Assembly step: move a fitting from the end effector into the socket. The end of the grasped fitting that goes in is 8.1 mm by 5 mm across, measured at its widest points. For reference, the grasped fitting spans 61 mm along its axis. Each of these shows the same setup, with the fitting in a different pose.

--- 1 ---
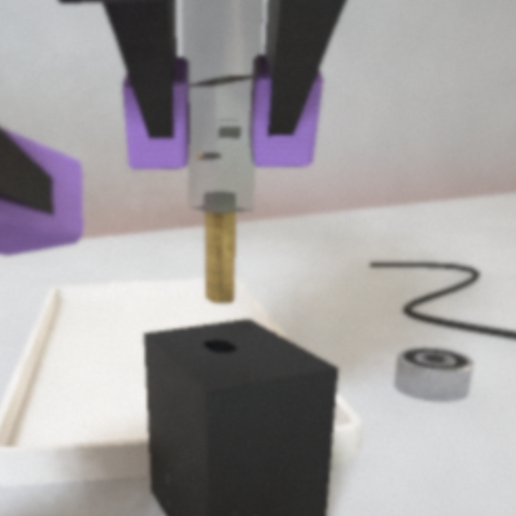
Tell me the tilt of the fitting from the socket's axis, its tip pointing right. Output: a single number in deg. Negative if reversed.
0

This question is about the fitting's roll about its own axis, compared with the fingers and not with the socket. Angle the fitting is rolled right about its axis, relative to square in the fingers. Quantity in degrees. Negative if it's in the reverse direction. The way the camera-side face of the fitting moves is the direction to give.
23

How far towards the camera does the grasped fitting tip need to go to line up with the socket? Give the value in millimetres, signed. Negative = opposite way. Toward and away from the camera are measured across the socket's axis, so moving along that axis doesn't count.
0.1

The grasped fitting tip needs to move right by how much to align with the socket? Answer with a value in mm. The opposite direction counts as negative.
0.0

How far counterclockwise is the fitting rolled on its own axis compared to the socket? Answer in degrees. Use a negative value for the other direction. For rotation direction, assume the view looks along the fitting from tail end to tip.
0

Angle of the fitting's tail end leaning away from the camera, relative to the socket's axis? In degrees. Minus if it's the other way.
0

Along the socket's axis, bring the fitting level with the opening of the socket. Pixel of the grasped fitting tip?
[219, 346]

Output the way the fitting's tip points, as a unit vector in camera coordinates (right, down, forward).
[0.03, 0.93, 0.37]

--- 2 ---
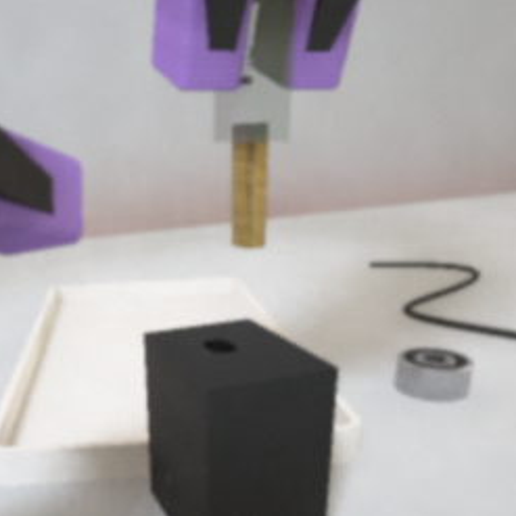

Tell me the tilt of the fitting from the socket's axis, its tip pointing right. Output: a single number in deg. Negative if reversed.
0

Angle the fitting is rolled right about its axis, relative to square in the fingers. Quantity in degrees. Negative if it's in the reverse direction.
0

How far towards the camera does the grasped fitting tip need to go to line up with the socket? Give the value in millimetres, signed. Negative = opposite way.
-6.4

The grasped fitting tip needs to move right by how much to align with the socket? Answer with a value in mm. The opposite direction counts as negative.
-5.5

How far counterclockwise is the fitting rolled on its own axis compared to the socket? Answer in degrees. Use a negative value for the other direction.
0

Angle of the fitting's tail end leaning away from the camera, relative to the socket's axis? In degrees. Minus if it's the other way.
0

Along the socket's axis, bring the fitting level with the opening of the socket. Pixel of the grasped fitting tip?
[245, 356]

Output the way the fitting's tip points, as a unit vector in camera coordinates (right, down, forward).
[0.03, 0.93, 0.37]

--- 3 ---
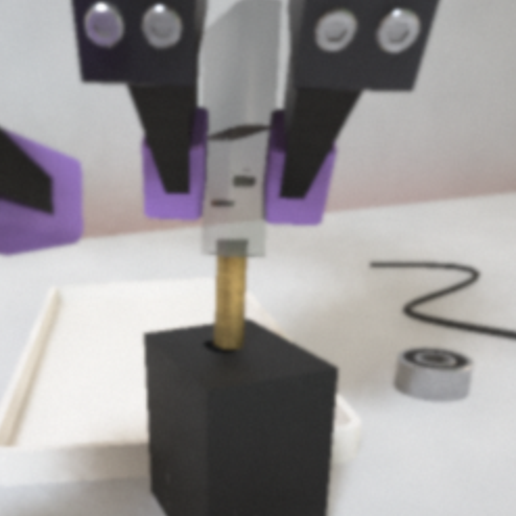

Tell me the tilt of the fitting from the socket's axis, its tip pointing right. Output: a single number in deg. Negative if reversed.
-2

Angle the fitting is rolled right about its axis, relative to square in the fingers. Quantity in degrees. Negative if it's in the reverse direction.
22

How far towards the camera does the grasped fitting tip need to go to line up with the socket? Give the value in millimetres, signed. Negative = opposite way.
-4.3

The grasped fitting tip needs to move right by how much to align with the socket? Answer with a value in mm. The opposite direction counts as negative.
-1.8

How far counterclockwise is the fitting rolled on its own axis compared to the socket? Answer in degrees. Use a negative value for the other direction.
-3

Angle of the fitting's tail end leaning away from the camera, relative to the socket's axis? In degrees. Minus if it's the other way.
7

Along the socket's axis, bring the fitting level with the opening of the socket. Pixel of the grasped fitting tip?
[228, 352]

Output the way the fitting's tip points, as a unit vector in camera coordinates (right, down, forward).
[-0.01, 0.97, 0.25]

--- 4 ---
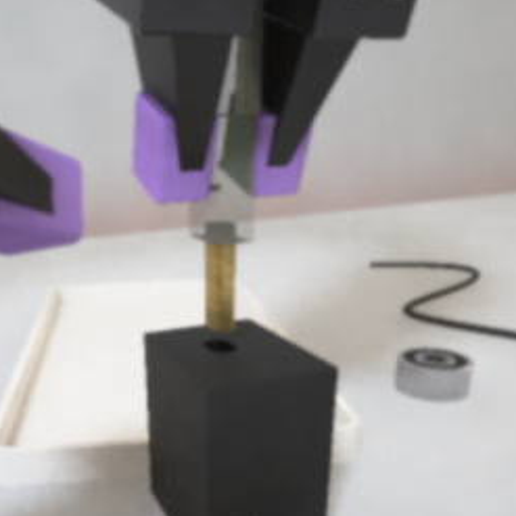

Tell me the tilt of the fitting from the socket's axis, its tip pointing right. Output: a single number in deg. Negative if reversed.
0

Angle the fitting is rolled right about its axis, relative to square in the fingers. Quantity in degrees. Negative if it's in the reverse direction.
0

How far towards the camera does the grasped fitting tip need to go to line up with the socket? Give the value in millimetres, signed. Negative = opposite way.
0.0

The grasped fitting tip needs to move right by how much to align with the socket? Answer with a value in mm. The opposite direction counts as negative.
0.0

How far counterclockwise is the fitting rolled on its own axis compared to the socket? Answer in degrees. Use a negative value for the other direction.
0

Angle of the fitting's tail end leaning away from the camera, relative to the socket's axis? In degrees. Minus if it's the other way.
0

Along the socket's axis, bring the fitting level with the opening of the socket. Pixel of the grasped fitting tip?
[219, 346]

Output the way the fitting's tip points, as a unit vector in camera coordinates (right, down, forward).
[0.03, 0.93, 0.37]

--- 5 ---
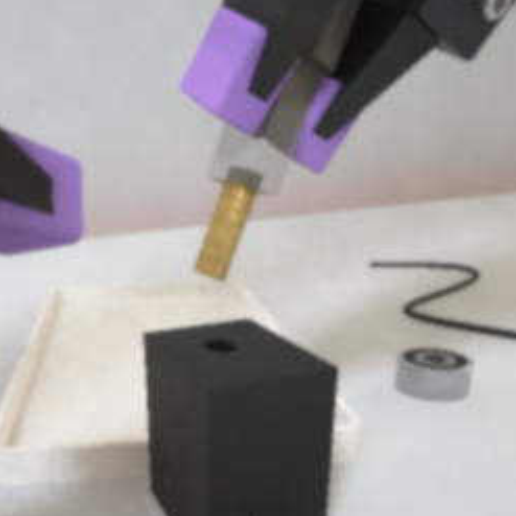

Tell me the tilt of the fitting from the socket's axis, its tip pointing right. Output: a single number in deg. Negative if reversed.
-20

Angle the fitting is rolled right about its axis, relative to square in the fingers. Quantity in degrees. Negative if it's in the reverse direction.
0

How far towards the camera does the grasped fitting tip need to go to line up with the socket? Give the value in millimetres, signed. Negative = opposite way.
-2.5

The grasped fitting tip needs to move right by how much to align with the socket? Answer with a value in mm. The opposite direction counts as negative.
2.5

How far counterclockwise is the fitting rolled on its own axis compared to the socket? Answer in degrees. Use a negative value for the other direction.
11

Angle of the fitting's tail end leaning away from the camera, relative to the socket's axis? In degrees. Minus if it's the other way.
12

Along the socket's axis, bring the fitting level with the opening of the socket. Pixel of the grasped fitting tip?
[208, 350]

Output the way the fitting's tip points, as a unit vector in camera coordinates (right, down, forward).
[-0.33, 0.92, 0.19]

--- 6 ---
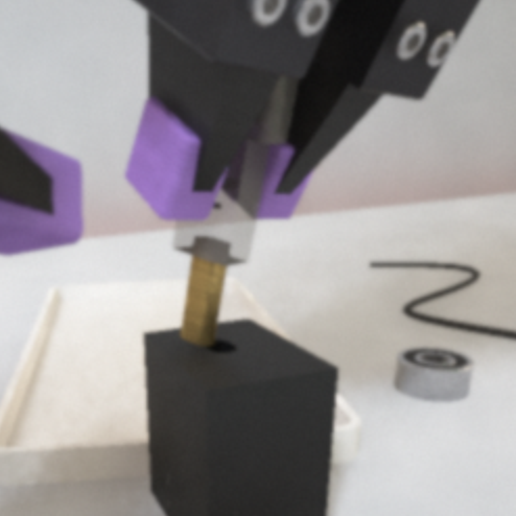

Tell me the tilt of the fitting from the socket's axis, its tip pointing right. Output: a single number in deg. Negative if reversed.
-9

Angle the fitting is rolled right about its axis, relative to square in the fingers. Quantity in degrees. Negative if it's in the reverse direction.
14

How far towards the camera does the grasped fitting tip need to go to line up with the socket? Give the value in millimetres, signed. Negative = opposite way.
0.1

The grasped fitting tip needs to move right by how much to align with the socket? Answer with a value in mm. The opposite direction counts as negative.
5.0

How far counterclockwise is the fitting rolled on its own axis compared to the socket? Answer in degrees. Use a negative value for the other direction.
29

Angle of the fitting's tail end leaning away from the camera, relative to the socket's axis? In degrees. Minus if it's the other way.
-3

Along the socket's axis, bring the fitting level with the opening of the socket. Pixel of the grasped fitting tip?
[196, 346]

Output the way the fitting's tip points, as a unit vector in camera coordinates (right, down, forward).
[-0.12, 0.90, 0.43]
